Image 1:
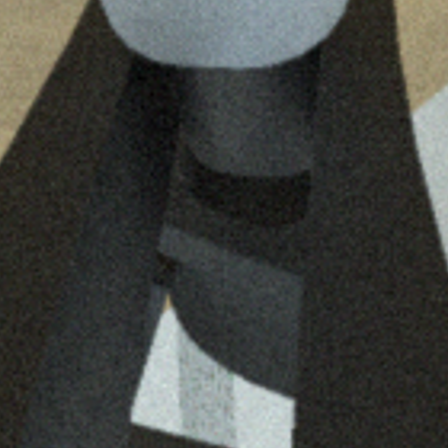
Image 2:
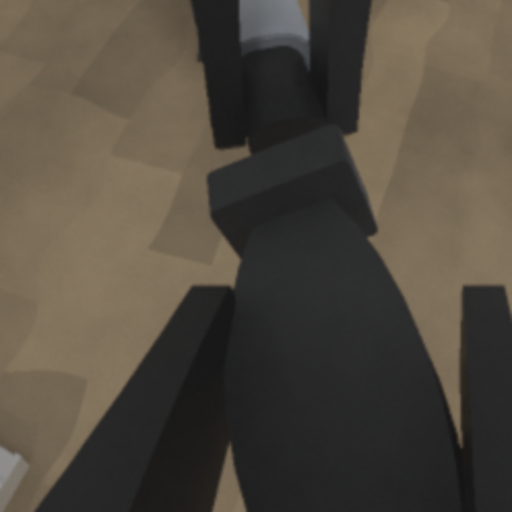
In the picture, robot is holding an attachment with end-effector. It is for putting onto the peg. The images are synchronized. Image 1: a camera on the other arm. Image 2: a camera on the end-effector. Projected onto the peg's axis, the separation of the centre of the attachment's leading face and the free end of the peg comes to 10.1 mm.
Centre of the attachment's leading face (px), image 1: [253, 169]
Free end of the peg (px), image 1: [260, 126]
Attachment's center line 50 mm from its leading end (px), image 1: [280, 325]
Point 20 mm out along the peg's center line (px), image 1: [282, 212]
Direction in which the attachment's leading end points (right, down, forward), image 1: [0.03, -0.54, -0.84]
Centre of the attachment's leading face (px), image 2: [289, 184]
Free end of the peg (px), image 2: [289, 142]
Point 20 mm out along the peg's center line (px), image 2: [314, 223]
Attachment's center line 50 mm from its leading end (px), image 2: [351, 458]
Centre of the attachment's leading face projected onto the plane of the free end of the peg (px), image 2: [278, 145]
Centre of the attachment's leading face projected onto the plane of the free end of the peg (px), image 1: [240, 122]

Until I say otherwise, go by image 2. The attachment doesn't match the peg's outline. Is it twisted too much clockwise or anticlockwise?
anticlockwise

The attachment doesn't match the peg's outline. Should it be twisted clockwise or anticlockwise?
clockwise

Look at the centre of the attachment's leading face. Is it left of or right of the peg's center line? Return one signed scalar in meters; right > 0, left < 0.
-0.002

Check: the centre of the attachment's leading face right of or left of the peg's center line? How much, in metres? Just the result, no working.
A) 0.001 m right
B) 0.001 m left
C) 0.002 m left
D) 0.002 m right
C

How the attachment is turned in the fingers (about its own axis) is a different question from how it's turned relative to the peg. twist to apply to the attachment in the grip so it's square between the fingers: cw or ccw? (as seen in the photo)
cw

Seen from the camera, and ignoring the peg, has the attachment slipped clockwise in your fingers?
No

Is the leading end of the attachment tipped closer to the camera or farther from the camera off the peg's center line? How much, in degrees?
Farther, 1°
